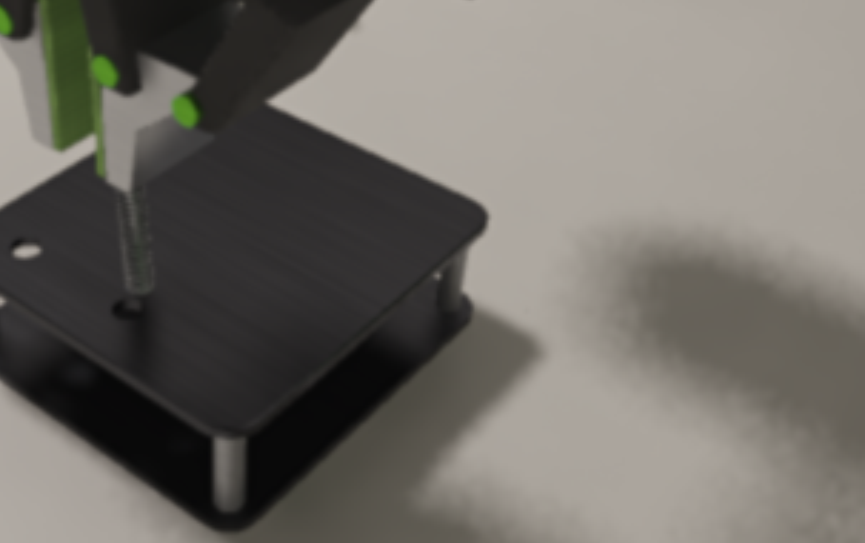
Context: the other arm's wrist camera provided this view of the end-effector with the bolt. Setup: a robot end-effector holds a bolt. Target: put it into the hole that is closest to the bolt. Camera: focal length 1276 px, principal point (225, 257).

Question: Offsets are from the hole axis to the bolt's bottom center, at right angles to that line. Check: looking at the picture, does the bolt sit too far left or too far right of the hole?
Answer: Too far right

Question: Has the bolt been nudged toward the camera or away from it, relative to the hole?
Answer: Away from it

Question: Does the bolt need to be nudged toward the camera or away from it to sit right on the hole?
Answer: Toward it

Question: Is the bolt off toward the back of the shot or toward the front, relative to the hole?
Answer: Toward the back

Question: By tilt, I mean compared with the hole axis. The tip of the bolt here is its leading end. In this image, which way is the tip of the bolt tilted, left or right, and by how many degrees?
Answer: Right, 2 degrees

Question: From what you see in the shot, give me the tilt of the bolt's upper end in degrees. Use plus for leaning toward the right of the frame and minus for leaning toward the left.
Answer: -2°
